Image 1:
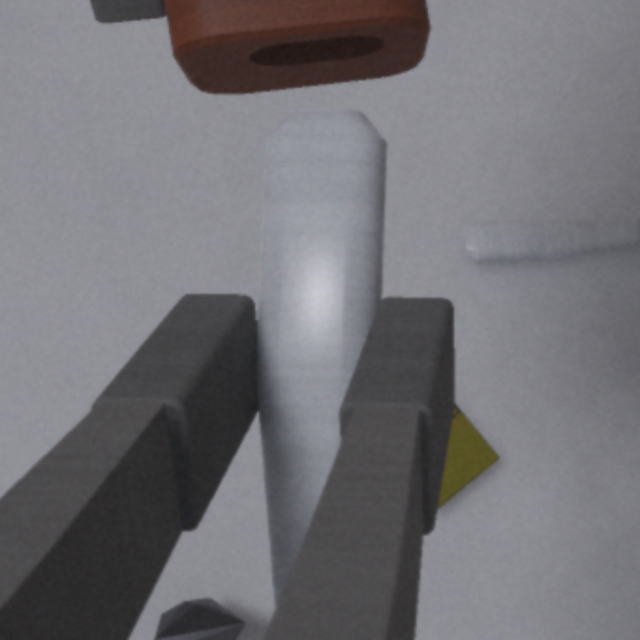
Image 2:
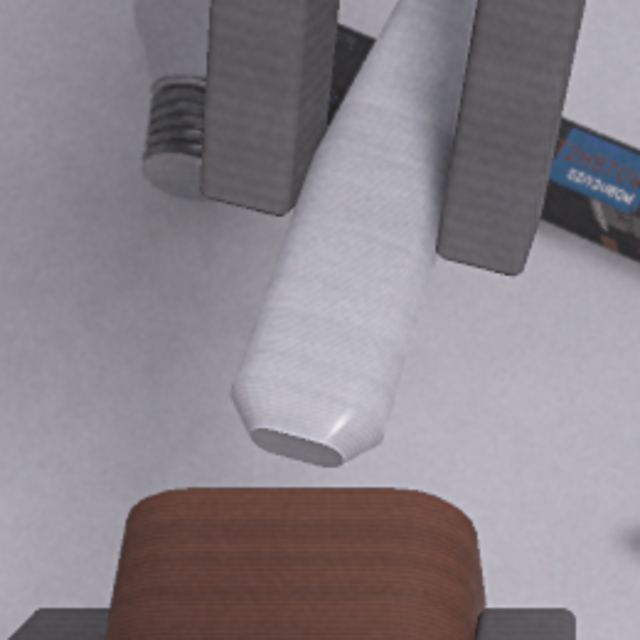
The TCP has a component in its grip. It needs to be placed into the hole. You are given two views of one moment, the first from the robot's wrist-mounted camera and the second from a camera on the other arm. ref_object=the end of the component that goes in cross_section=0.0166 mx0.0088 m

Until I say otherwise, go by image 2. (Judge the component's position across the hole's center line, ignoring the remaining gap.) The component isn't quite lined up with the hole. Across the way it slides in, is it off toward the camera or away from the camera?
toward
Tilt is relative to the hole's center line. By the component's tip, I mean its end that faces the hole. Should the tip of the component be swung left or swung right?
It should be swung right.
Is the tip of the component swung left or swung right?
It's swung left.
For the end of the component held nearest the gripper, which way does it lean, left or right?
right
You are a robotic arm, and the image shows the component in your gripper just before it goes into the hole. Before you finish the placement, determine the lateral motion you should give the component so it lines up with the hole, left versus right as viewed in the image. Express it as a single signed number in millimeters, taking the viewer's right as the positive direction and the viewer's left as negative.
+0.6 mm
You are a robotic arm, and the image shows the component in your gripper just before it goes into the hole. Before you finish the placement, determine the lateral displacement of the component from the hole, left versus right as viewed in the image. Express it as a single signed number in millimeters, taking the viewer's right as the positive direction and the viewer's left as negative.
-0.6 mm
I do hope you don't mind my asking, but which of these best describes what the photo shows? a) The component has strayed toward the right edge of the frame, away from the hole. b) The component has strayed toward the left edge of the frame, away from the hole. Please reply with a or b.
b
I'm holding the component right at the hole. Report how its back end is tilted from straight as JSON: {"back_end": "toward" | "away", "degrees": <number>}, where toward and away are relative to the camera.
{"back_end": "toward", "degrees": 8}
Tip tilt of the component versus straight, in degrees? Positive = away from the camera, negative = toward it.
+8°
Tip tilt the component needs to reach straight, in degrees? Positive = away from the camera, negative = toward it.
-8°
